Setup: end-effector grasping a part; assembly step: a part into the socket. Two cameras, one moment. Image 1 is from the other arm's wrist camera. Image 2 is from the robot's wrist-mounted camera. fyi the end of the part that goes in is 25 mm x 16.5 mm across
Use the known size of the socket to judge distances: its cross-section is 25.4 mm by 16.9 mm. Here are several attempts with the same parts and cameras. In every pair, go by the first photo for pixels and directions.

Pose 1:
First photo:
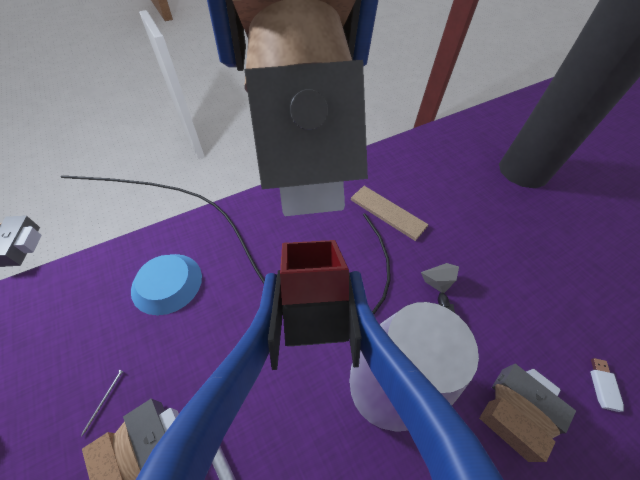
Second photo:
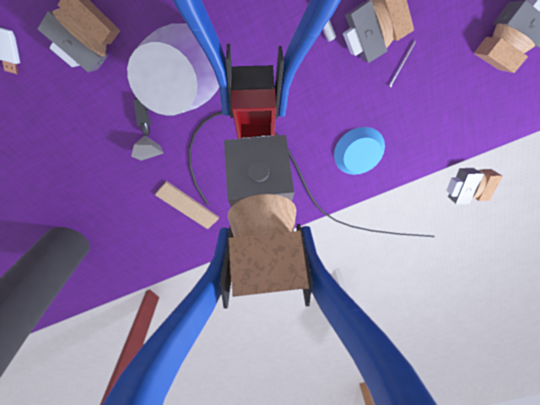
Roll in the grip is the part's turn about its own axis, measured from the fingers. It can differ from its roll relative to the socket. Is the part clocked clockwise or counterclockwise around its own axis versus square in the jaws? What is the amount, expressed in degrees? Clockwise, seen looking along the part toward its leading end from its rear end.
0°
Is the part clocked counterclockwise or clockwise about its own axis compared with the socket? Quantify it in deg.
0°
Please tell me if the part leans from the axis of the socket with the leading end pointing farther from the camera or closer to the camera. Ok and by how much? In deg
0°
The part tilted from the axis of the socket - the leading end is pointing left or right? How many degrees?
Right, 3°

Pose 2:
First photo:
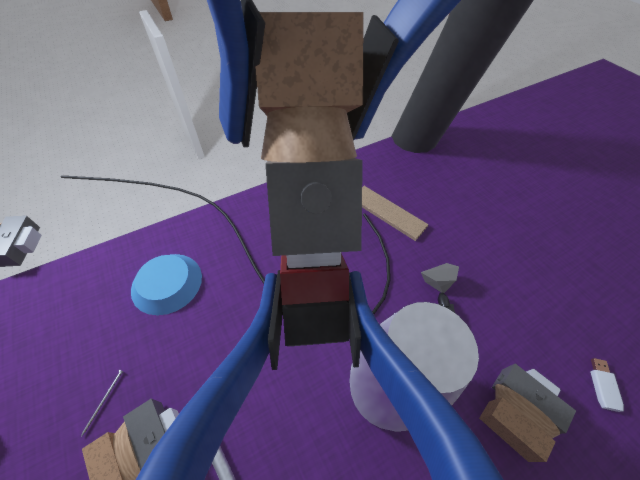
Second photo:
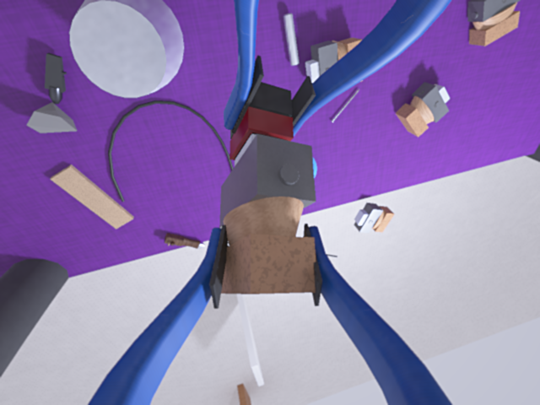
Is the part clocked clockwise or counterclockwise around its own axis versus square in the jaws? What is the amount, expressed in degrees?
Clockwise, 23°
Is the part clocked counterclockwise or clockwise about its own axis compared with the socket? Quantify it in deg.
0°
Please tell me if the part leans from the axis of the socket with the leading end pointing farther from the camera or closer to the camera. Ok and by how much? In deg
0°
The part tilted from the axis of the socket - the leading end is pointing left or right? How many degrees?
0°

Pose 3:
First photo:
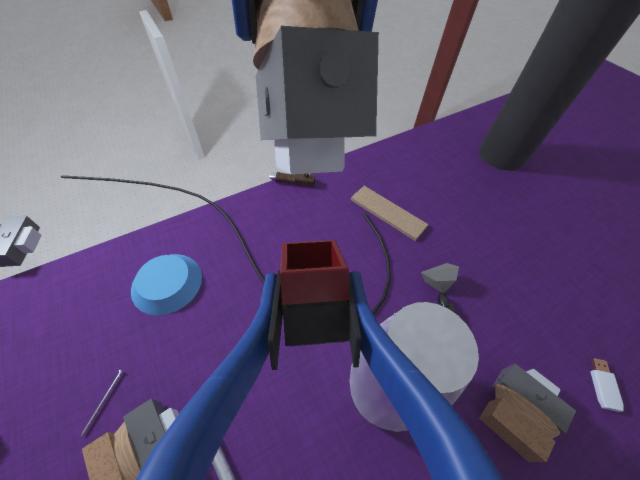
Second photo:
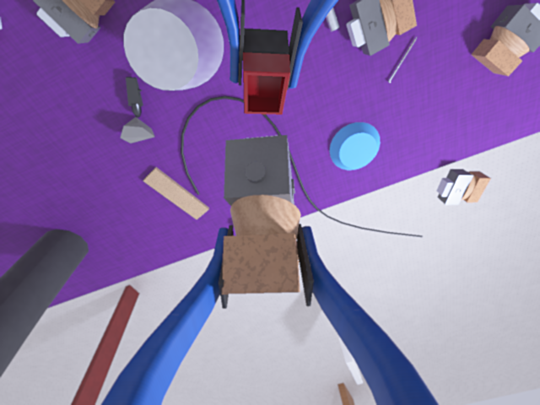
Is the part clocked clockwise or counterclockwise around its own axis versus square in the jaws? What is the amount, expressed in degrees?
Counterclockwise, 8°
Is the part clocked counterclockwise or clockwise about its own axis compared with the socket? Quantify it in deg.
Counterclockwise, 11°
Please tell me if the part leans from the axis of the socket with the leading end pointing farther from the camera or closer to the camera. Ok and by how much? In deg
0°
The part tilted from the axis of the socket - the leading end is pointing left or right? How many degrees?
0°

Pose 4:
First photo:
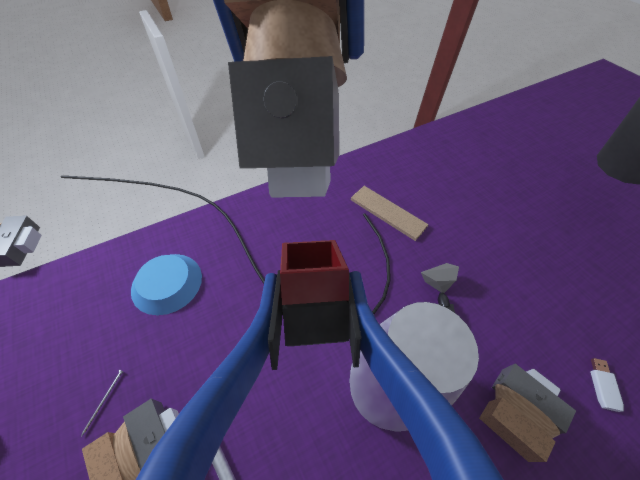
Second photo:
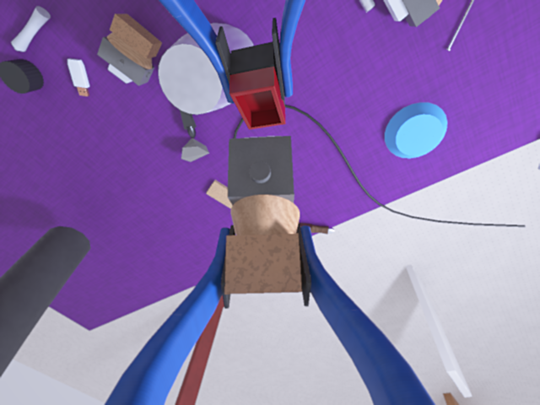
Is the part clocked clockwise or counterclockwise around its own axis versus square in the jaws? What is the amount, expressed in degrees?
Counterclockwise, 4°
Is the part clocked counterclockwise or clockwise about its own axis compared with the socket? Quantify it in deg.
Clockwise, 10°
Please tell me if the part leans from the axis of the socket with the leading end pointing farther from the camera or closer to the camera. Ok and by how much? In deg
0°
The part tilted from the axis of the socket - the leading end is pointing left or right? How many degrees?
0°

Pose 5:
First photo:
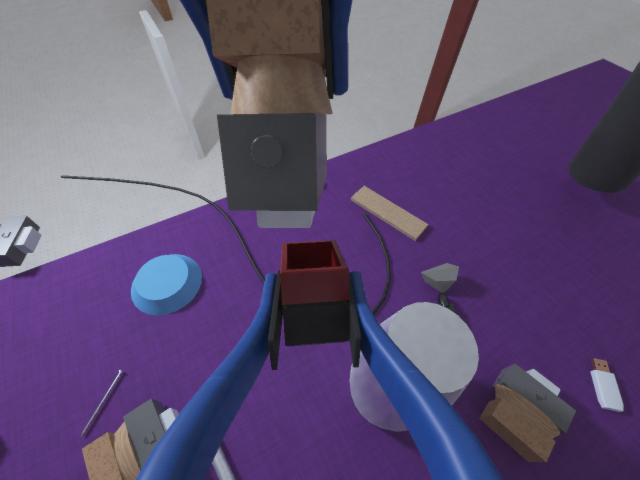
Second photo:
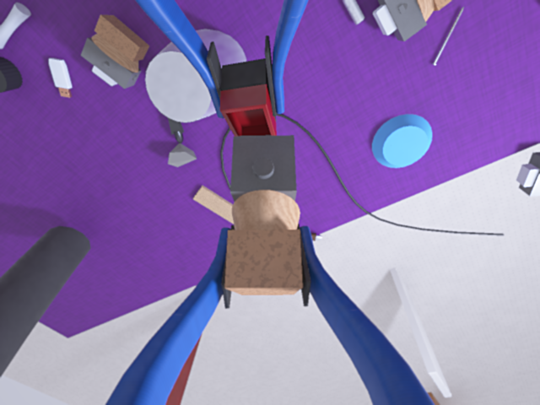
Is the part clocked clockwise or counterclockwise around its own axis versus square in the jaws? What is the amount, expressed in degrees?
Counterclockwise, 2°
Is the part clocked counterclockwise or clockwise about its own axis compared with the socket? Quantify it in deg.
Clockwise, 9°
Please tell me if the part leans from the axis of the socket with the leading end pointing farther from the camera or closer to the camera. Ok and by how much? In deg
Farther, 4°
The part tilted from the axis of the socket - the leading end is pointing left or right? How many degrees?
Left, 1°

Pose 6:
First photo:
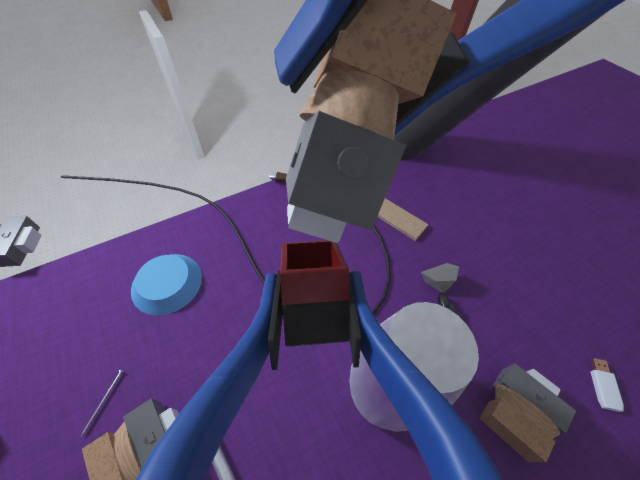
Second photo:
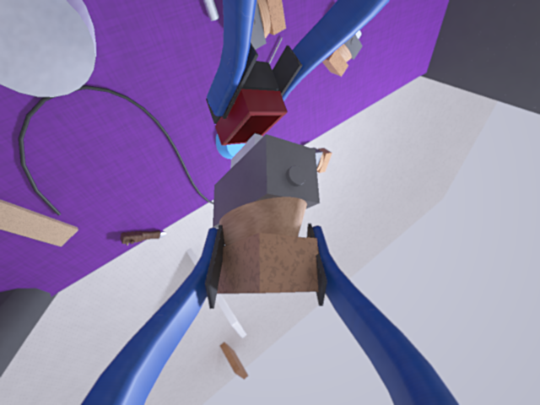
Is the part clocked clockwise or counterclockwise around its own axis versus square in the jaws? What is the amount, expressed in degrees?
Clockwise, 30°
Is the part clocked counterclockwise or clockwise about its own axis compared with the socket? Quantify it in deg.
Counterclockwise, 1°
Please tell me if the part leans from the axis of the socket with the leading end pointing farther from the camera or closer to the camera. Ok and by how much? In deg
Closer, 1°
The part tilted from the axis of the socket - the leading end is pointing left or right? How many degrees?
Left, 21°
